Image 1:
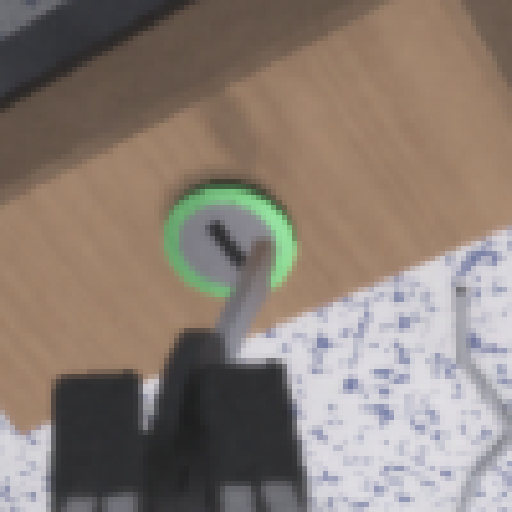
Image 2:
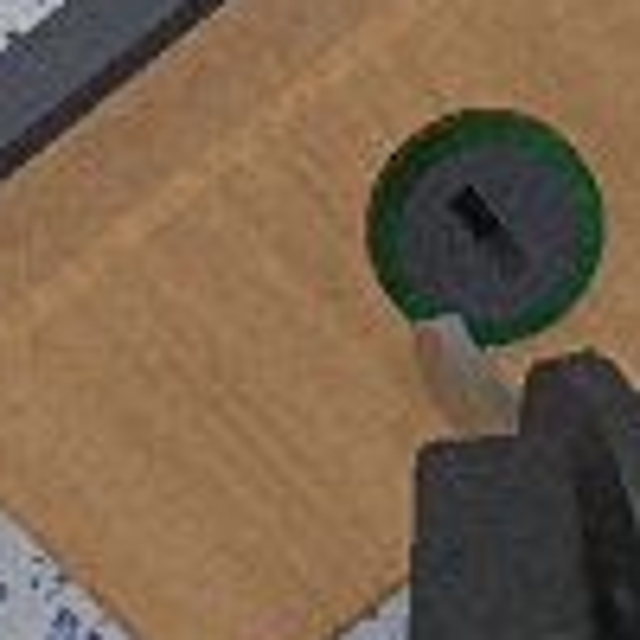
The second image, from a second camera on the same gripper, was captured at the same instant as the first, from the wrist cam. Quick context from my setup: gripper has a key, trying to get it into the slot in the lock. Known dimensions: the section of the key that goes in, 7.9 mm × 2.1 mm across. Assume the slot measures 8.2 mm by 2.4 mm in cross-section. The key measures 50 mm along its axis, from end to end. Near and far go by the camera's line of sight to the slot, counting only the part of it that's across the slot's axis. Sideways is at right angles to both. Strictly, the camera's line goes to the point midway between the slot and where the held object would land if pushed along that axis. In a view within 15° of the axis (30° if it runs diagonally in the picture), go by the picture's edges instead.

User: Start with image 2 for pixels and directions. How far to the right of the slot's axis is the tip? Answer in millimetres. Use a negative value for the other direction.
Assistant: -8.1

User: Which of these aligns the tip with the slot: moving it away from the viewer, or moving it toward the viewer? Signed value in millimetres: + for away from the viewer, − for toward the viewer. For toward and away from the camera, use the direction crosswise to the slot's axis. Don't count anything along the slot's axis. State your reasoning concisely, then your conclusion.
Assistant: Image 2: tip at (425, 335), slot at (489, 234)
Image 1: tip at (269, 250), slot at (228, 245)
Let g be the gap along the axis, d the offset away from image 2's camera, and s the offset to the right in image 2
s ≈ -8.1 mm
In image 2 it looks 3.5 mm out along the axis: 0.37 g + 0.93 d + 0.05 s = 3.5
In image 1 it looks -0.7 mm out along the axis: 0.59 g - 0.63 d + 0.5 s = -0.7
Solving: g = 7.1 mm, d = 1.4 mm
Answer: -1.4

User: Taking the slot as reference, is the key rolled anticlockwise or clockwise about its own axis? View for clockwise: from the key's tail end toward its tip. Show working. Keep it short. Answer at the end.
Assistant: Across its tip, its midline runs from (412, 338) to (439, 332)
Matched to the slot, that would run from (415, 344) to (436, 326)
So it's rolled about 31° clockwise
Answer: clockwise

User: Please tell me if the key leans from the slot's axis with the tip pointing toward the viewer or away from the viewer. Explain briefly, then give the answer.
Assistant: If it were straight, the key would be seen about 23° from end-on
It's seen about 27° from end-on
Its tail end leans 27 - 23 = 4° away from the viewer, so its tip points toward the viewer
Answer: toward

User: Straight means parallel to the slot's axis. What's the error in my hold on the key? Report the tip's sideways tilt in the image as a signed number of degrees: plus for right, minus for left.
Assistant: -5°

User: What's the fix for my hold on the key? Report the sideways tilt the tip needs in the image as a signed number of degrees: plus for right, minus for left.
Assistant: 5°

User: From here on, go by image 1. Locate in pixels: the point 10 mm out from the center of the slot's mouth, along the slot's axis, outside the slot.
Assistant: (216, 288)

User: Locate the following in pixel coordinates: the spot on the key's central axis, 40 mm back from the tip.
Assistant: (184, 445)

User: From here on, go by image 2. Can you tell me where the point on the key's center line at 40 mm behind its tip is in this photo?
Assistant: (618, 554)

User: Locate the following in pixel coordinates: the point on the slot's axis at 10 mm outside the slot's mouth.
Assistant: (518, 276)

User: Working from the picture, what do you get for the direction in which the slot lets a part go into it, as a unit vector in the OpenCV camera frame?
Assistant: [-0.28, -0.45, 0.85]

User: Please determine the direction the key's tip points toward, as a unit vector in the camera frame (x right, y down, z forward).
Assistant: [-0.39, -0.45, 0.81]

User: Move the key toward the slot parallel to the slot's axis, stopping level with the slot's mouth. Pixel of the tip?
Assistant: (408, 304)

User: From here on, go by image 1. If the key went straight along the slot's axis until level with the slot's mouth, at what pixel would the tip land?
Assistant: (276, 220)

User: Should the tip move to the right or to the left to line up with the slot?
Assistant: left

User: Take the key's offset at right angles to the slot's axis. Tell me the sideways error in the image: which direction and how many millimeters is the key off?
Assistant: Right, 5.6 mm
